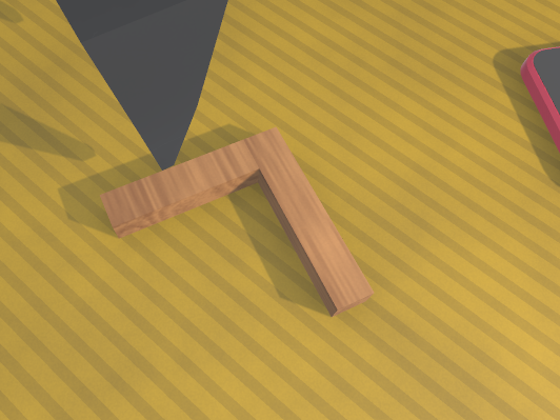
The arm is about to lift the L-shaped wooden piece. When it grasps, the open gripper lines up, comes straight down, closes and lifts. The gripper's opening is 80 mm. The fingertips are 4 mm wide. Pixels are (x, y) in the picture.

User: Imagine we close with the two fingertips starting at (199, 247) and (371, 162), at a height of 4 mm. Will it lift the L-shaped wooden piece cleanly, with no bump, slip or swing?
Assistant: Yes
